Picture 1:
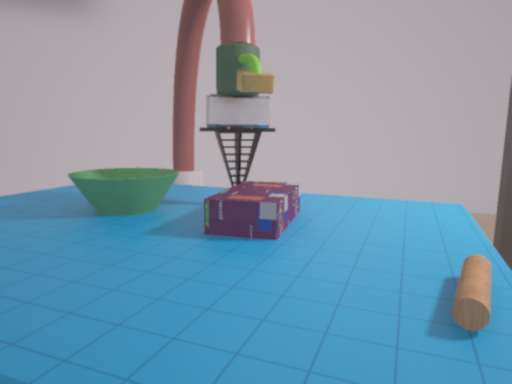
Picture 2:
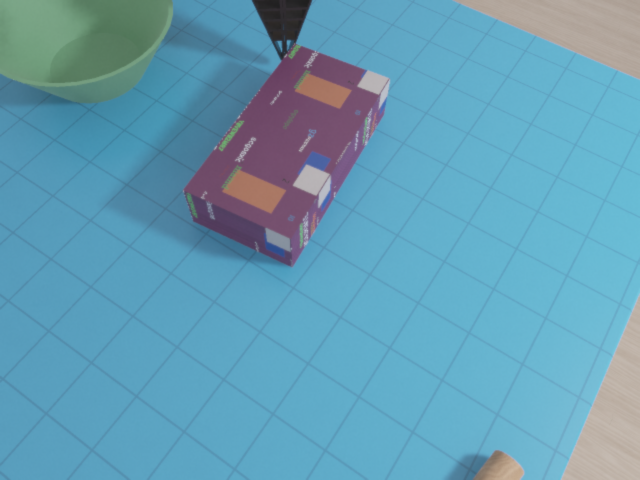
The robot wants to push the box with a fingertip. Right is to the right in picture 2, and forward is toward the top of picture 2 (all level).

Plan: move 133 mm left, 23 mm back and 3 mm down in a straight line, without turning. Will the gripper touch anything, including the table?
Yes
